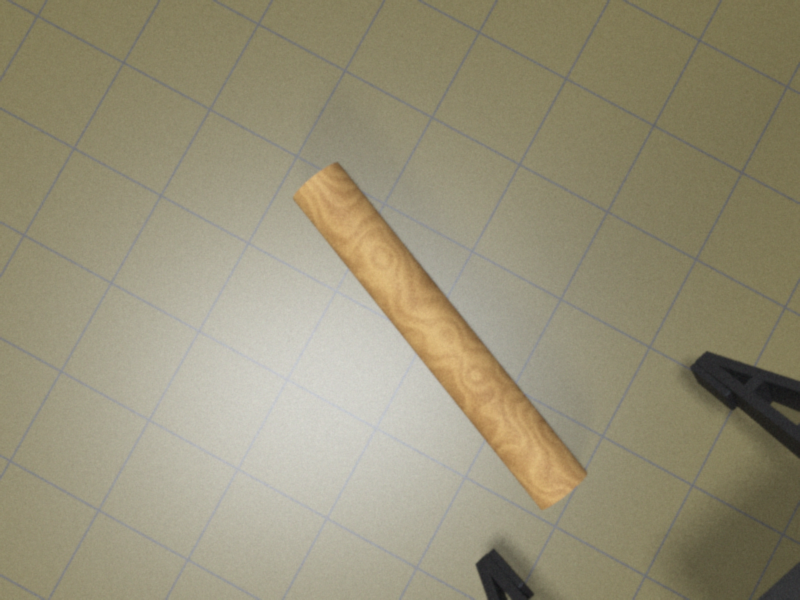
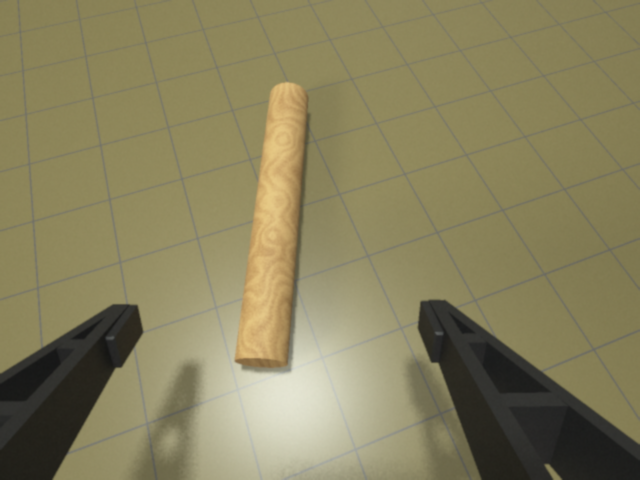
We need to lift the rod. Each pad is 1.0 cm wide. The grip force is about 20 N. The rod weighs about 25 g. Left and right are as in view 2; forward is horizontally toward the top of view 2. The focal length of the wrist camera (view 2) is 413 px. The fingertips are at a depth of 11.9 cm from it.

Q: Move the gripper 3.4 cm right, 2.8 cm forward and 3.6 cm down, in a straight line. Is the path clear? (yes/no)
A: no

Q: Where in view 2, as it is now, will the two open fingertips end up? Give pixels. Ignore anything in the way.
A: [275, 274] and [476, 271]

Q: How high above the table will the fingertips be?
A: 1.7 cm
